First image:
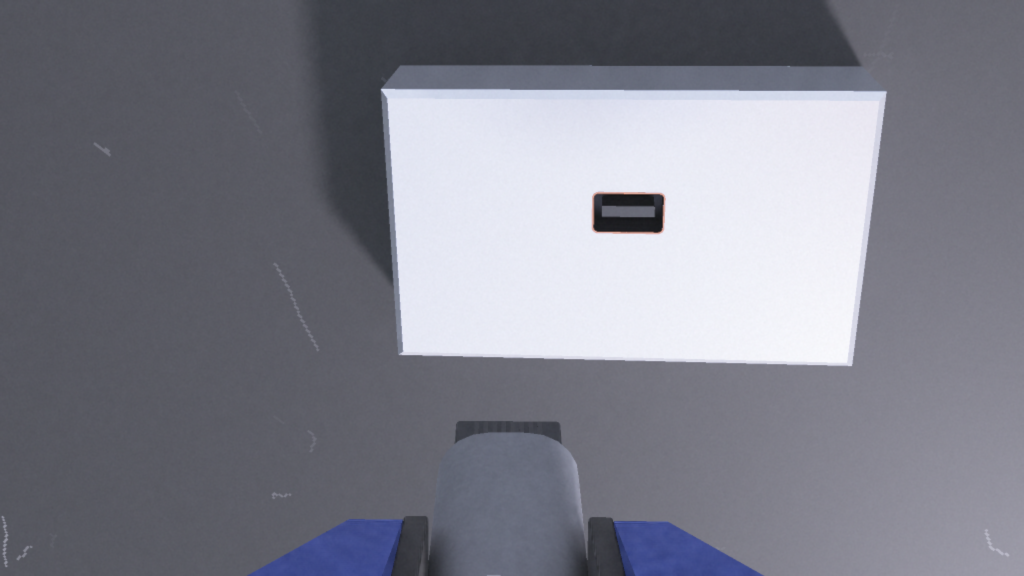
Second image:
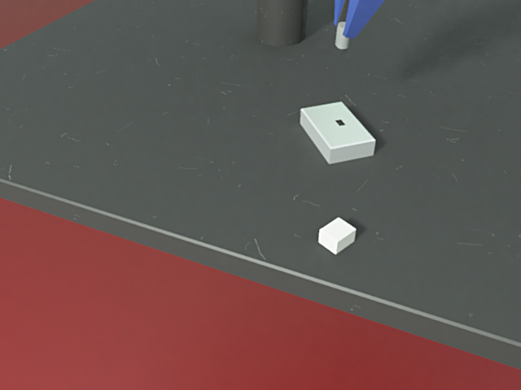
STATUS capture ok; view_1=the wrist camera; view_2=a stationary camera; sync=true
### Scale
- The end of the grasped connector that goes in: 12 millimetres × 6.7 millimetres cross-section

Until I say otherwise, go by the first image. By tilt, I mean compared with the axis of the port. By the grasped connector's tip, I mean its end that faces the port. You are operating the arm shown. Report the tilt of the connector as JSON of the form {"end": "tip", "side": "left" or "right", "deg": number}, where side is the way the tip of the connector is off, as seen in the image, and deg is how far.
{"end": "tip", "side": "left", "deg": 5}
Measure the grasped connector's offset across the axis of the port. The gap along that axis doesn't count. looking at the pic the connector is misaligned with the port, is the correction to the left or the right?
to the right
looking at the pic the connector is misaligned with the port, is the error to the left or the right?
to the left
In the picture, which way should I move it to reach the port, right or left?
right
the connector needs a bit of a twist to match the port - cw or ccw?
ccw
